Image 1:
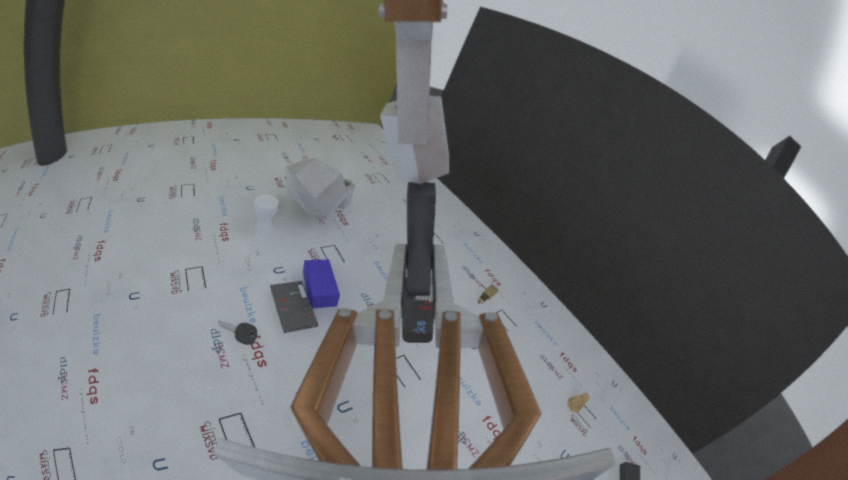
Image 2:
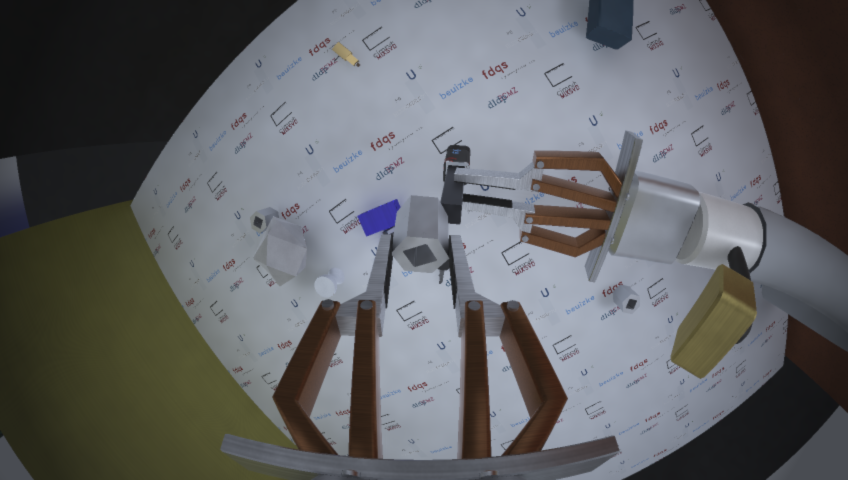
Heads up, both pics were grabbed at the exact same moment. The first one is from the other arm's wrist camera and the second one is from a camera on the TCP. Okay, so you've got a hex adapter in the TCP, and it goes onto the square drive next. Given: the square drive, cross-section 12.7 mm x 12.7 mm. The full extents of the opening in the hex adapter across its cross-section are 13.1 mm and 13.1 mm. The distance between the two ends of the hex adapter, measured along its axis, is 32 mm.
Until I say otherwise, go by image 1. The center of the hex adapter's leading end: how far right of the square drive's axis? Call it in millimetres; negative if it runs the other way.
0.4
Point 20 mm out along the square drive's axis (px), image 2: (447, 232)
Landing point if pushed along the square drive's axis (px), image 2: (423, 211)
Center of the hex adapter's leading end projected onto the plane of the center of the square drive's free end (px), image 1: (422, 173)
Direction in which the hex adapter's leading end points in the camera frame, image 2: [0.03, -0.70, 0.71]
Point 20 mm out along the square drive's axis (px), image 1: (422, 146)
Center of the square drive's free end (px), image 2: (450, 214)
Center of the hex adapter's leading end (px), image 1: (423, 167)
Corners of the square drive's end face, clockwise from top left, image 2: (439, 203), (462, 205), (460, 224), (438, 222)
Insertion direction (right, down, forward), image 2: [0.14, -0.55, 0.82]
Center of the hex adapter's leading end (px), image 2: (422, 213)
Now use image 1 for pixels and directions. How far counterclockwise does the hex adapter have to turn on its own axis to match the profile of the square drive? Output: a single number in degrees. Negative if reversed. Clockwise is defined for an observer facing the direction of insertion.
-25
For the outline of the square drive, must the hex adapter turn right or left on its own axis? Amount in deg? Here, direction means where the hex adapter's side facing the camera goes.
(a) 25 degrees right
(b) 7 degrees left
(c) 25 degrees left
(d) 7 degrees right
c
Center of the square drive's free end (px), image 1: (421, 188)
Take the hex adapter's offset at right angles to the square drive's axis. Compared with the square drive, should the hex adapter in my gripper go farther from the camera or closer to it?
It should go closer to the camera.
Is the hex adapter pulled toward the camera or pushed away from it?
pushed
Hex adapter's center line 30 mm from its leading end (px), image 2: (420, 252)
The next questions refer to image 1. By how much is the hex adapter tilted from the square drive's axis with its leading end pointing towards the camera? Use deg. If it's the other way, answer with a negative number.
-6
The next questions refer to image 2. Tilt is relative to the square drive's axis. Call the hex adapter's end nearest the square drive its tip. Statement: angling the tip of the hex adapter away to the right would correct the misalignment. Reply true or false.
true
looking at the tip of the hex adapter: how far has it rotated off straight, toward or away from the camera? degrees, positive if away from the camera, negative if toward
-9°
